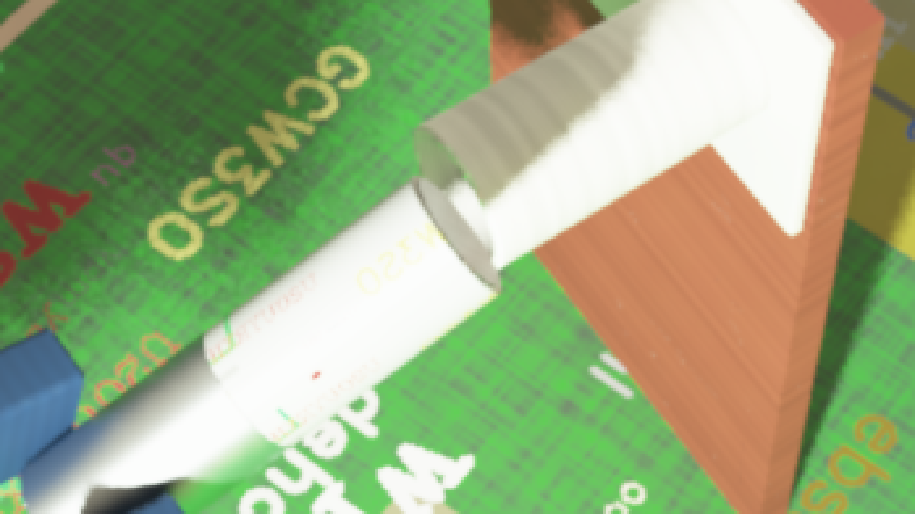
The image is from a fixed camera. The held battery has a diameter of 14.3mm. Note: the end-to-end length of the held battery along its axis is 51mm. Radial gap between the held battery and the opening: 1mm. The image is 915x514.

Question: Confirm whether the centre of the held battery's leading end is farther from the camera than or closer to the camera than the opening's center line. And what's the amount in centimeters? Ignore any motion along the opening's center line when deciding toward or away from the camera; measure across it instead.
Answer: closer, 4.04 cm

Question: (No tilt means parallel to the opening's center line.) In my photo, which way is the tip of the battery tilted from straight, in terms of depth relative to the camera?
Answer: Toward the camera

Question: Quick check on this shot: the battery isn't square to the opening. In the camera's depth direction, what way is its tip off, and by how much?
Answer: Toward the camera, 27°

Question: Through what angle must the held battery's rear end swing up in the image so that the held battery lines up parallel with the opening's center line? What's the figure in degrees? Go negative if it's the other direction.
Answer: 6
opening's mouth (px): (455, 199)
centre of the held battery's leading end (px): (459, 231)
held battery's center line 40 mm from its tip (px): (142, 467)
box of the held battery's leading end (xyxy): [414, 173, 503, 291]
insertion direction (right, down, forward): [0.81, -0.46, 0.36]
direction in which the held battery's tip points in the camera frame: [0.80, -0.59, -0.10]
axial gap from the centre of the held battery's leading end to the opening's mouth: 1.23 cm
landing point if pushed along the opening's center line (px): (562, 171)
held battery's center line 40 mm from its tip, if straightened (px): (97, 444)
